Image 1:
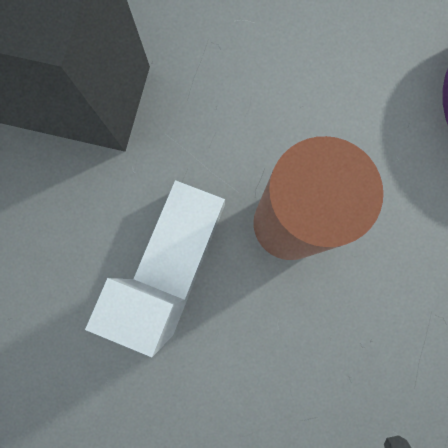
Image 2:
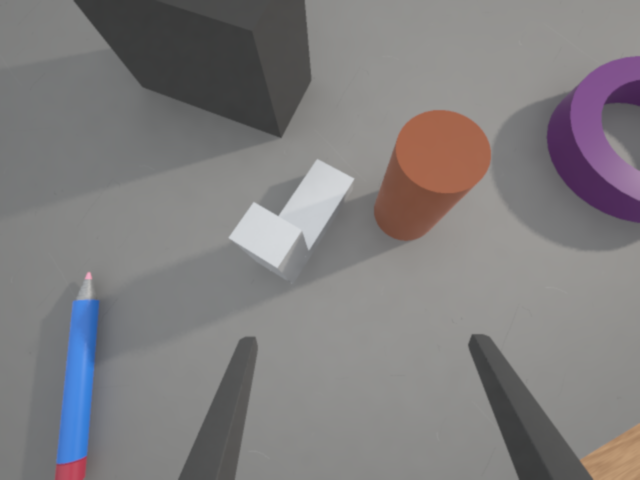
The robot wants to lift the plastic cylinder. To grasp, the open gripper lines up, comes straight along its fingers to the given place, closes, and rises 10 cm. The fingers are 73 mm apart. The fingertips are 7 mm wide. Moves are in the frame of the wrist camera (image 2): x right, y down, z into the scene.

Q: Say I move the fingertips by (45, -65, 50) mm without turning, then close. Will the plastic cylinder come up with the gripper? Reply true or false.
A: true

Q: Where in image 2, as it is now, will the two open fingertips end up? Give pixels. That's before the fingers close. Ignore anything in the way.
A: (365, 182) and (511, 178)
